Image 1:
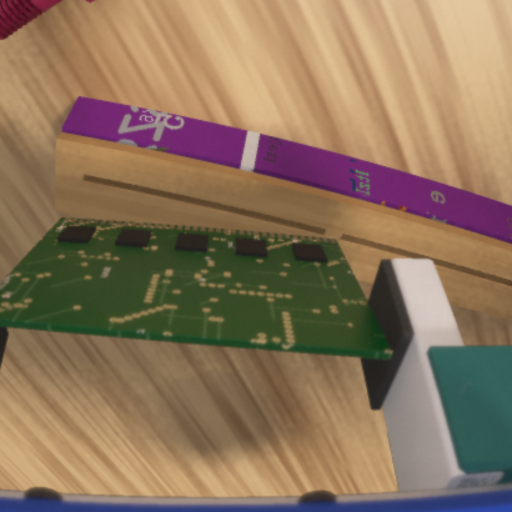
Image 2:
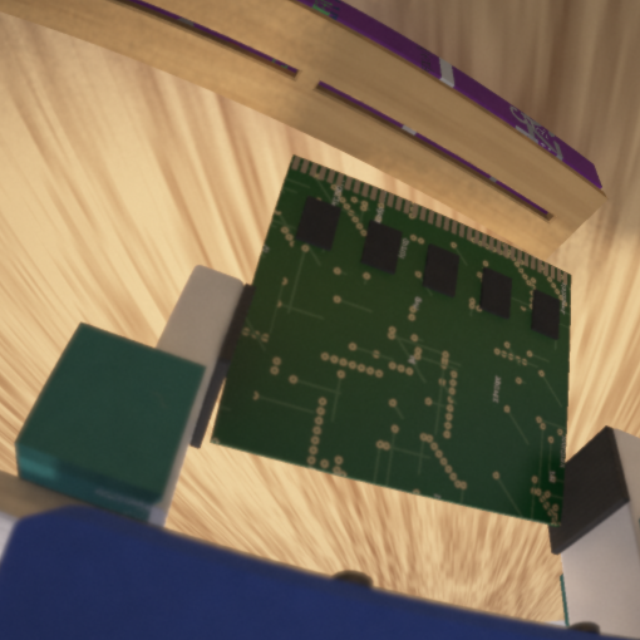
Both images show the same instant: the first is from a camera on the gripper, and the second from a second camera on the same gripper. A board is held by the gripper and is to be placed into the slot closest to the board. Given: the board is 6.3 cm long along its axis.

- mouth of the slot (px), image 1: (203, 204)
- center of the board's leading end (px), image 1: (197, 229)
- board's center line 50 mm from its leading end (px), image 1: (183, 307)
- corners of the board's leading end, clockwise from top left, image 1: (67, 217), (330, 238), (329, 243), (67, 223)
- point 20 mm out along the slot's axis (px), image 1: (192, 247)
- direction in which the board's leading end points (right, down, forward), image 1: [0.08, -0.41, 0.91]
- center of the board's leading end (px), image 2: (443, 217)
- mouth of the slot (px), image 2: (447, 155)
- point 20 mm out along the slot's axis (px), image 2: (461, 198)
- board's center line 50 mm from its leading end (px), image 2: (414, 425)
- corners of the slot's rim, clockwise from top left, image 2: (323, 83), (552, 215), (547, 220), (318, 90)
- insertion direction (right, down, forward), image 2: [-0.12, -0.79, 0.59]
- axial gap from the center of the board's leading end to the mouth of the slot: 19.9 mm
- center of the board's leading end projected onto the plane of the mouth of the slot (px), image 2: (431, 173)
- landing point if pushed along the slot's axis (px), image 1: (208, 187)
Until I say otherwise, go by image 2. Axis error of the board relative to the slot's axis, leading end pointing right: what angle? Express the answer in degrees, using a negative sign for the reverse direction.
18
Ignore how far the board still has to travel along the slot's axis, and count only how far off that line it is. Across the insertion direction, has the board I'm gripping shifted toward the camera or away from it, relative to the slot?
It has shifted away from the camera.
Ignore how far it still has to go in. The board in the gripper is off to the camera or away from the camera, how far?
Away from the camera, 3.7 mm.
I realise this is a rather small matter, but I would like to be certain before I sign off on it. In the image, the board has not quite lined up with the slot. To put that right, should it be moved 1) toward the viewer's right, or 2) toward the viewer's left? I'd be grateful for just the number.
1
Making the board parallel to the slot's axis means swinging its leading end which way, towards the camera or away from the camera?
away
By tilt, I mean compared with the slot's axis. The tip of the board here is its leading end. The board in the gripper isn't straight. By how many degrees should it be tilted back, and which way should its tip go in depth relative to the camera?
13°, tip away from the camera
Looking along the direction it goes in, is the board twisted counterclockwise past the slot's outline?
Yes.
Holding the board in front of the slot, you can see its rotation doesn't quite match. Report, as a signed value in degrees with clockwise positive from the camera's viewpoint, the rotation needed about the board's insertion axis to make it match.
+8 degrees
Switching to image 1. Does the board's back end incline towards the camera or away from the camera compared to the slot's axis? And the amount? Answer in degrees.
towards, 22°
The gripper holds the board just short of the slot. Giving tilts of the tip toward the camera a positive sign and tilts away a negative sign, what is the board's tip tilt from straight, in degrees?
-22°
